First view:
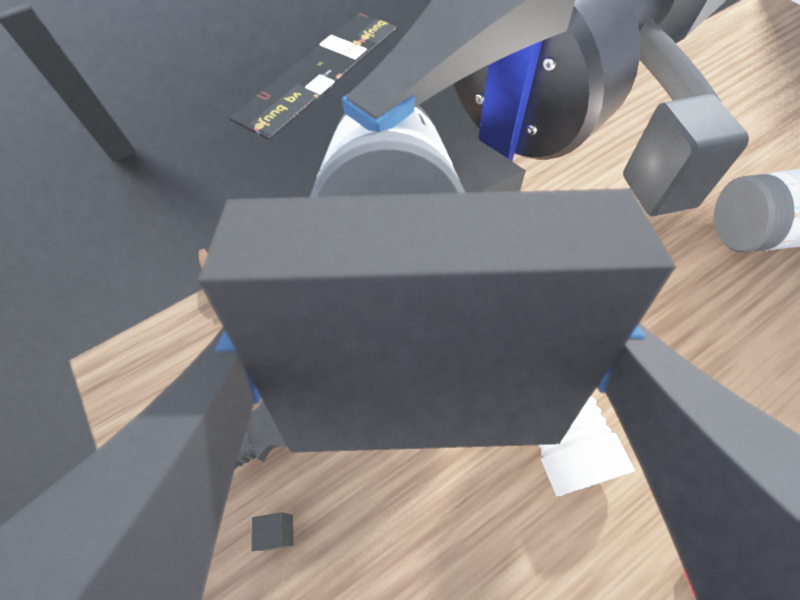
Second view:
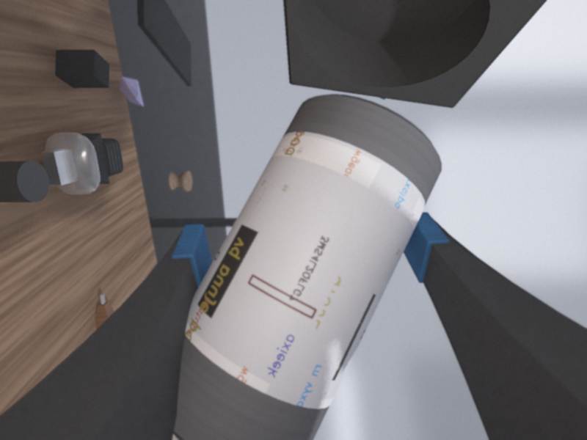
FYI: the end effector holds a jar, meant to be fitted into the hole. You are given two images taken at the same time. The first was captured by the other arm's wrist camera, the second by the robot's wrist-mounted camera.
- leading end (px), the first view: [388, 226]
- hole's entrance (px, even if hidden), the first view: [421, 314]
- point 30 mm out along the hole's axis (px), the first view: [416, 238]
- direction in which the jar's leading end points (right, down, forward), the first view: [0.03, 0.54, -0.84]
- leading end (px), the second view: [367, 141]
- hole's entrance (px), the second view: [385, 33]
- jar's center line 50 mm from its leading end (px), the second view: [300, 271]
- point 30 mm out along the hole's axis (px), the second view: [372, 114]
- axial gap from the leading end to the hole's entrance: 35.2 mm
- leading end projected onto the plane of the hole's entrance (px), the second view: [381, 51]
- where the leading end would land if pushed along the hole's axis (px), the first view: [389, 313]

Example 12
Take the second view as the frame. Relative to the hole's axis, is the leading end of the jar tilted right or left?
right

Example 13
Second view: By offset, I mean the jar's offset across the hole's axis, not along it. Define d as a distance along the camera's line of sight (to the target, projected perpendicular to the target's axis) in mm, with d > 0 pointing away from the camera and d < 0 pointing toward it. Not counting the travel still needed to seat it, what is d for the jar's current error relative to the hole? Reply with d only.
8.6

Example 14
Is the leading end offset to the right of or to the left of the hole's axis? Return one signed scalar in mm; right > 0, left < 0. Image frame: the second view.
-0.4

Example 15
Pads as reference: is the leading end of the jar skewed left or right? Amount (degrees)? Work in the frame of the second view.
right, 31°
